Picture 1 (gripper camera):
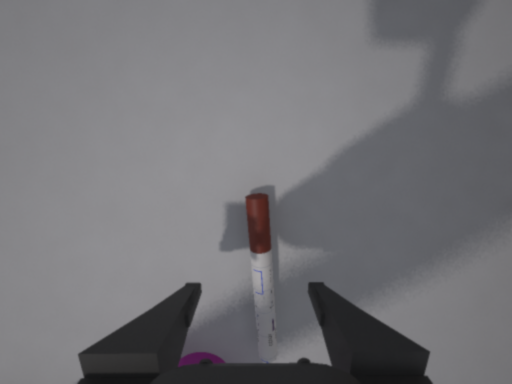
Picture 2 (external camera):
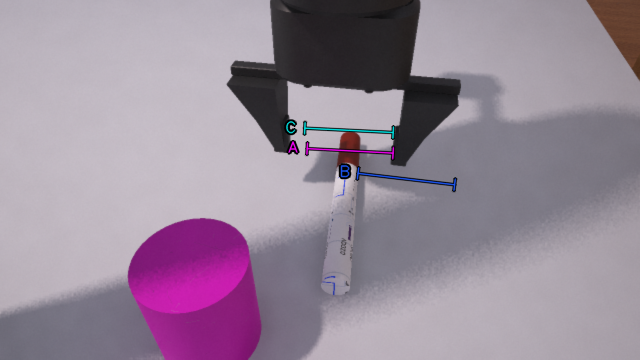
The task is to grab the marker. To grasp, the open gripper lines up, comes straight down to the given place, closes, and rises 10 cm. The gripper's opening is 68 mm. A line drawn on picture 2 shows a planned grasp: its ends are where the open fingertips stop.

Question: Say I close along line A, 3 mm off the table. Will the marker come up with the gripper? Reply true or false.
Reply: true
